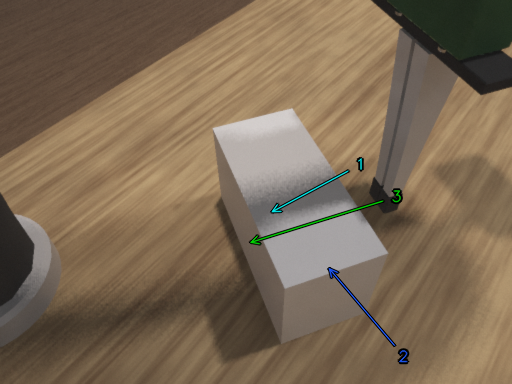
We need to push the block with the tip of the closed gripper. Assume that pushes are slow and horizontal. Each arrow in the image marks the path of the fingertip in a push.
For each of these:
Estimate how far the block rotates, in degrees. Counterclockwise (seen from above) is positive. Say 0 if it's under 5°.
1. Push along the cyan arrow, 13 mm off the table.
21
